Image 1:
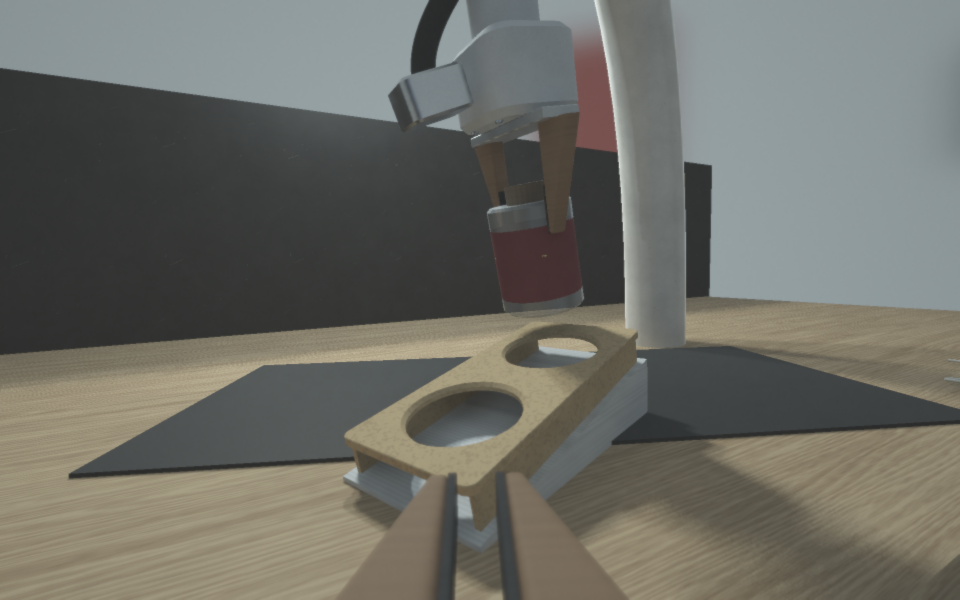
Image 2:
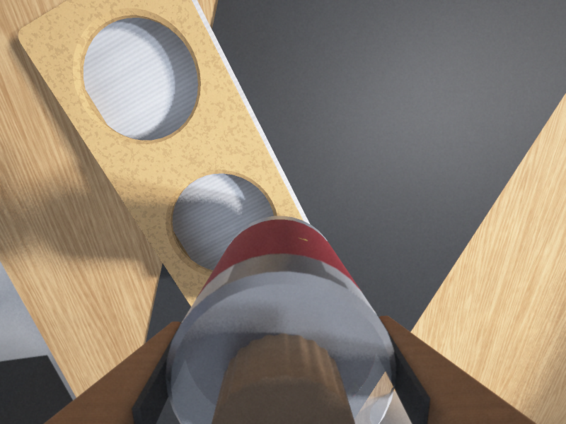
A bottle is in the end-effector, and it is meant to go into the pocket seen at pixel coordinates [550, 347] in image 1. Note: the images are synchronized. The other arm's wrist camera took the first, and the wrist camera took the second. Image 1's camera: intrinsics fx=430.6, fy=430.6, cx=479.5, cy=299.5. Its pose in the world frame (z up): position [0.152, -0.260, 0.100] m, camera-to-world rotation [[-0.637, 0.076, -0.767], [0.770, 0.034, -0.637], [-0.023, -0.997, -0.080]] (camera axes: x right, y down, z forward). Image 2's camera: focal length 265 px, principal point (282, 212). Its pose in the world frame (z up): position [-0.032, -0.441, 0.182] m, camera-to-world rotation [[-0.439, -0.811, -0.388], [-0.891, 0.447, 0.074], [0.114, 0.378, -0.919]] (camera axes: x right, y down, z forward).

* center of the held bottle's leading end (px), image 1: (543, 305)
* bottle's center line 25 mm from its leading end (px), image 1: (538, 270)
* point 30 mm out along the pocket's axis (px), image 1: (544, 301)
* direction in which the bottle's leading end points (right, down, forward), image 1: [0.18, 0.95, 0.25]
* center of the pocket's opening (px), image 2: (222, 226)
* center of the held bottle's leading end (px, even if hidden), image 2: (279, 269)
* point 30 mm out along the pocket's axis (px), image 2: (208, 244)
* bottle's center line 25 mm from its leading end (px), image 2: (280, 293)
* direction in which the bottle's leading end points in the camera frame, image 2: [-0.02, -0.17, 0.99]
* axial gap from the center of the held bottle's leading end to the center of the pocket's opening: 1.8 cm
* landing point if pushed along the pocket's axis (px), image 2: (279, 256)
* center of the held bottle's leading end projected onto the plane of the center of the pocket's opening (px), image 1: (546, 329)
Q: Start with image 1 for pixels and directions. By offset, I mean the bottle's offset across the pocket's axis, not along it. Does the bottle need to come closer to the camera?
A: Yes.
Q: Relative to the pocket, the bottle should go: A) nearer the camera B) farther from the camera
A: A
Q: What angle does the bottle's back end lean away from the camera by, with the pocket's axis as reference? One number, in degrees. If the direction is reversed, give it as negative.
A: -1
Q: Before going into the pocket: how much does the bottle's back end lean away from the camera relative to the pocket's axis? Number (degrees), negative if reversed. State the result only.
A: -1
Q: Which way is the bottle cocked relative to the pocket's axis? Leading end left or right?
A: right
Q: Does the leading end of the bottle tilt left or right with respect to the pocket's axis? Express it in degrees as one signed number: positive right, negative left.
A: 2
